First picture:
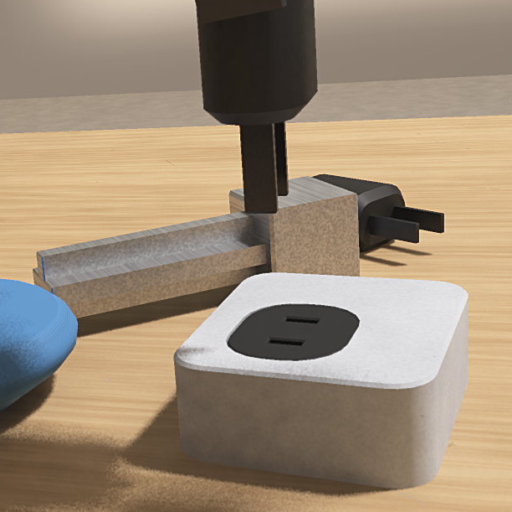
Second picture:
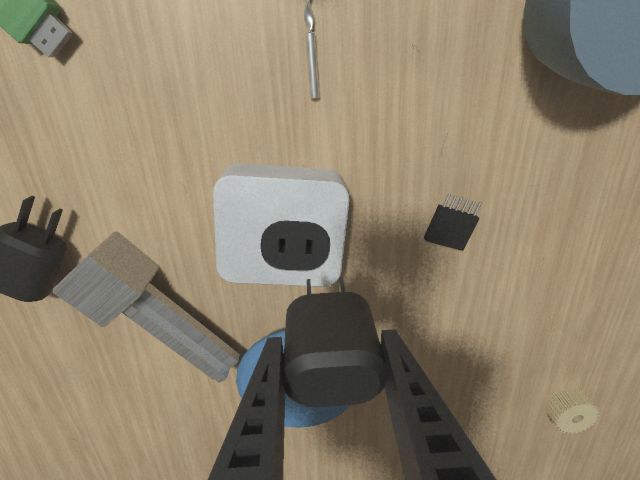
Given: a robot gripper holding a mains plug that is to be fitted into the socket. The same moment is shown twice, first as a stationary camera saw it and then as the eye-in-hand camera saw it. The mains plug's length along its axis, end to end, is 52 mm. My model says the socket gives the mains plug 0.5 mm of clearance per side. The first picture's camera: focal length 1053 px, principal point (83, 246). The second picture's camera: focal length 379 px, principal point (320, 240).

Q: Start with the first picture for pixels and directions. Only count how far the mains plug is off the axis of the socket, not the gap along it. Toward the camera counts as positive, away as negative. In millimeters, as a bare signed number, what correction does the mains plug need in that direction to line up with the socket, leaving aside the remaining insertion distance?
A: -11.4
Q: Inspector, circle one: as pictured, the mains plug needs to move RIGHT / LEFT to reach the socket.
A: Right
